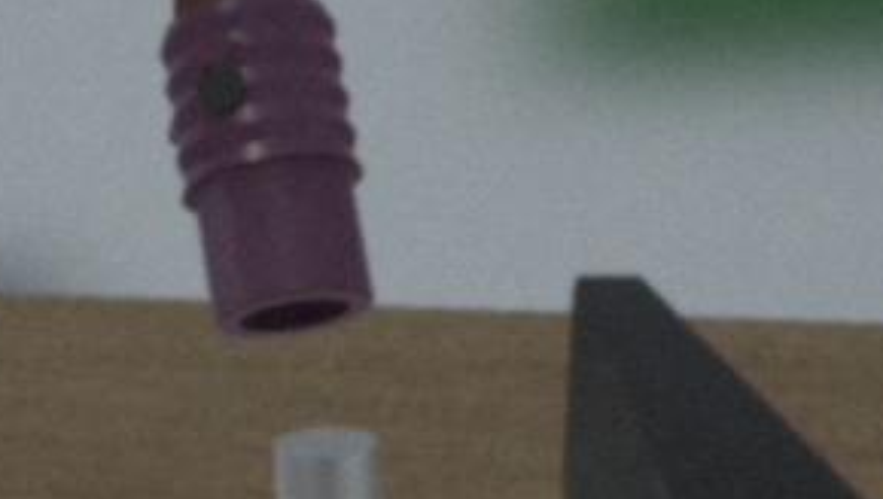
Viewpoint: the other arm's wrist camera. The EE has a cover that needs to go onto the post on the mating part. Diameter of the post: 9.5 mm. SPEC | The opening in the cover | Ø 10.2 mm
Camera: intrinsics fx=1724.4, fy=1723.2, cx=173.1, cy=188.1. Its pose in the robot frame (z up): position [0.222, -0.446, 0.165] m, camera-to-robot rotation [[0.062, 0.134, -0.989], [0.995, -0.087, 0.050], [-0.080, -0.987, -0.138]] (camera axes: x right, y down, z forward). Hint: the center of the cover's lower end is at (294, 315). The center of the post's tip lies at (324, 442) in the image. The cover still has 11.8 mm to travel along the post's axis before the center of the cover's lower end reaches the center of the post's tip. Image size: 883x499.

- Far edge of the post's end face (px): (323, 428)
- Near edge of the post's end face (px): (326, 458)
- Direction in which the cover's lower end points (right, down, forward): [0.14, 0.94, -0.33]
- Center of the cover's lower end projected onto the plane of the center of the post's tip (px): (303, 441)
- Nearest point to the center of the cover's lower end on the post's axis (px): (316, 316)
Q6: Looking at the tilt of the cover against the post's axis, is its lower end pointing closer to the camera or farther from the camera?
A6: Closer
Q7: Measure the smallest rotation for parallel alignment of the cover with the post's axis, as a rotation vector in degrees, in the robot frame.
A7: [-3, 27, 0]
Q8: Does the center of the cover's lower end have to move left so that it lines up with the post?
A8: No
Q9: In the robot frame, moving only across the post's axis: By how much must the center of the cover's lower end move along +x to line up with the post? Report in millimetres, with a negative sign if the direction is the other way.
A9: +0.9
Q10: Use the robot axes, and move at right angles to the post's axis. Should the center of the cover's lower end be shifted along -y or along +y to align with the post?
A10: +y
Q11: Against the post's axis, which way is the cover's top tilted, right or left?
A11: Left
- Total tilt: 27 degrees
